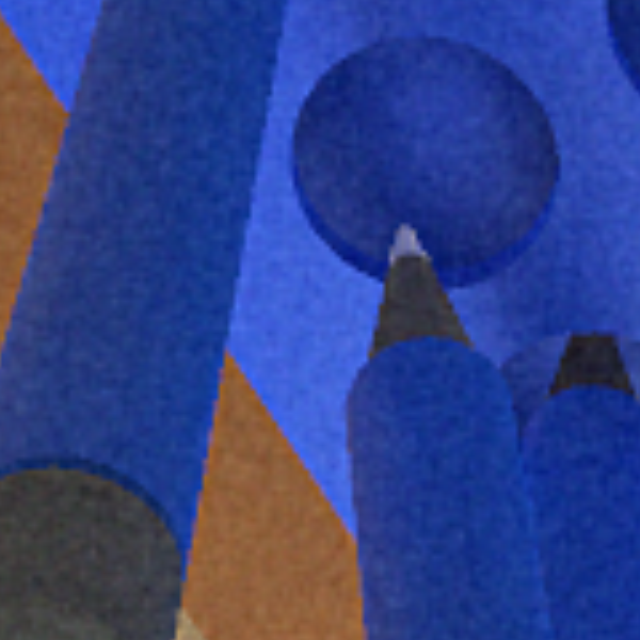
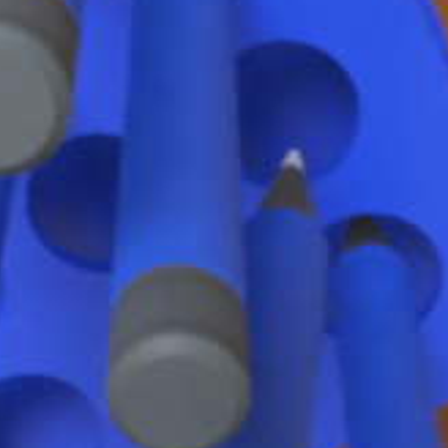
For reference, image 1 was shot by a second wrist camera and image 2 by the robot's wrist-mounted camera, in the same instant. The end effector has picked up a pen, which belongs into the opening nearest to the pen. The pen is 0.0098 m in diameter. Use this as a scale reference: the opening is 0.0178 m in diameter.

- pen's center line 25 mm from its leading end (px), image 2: (278, 263)
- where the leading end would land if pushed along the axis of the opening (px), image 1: (411, 166)
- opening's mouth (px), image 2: (282, 116)
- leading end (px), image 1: (404, 233)
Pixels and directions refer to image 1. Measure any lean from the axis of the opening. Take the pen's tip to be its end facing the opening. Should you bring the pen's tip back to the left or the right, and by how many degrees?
The right, 5.9°
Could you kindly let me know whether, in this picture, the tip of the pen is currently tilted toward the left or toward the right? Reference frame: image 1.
The tip is tilted toward the left.
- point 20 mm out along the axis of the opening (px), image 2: (289, 196)
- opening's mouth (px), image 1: (425, 167)
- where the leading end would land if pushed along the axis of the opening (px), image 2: (290, 116)
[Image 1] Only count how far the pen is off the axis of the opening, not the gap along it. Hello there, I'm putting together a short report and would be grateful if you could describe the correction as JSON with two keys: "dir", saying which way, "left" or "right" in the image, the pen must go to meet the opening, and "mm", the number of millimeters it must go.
{"dir": "right", "mm": 0.9}
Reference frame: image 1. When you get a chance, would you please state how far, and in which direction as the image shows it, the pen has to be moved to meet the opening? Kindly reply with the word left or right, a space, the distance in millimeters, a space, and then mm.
right 0.9 mm
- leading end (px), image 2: (294, 153)
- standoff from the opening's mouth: 9.6 mm
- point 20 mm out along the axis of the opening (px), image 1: (412, 312)
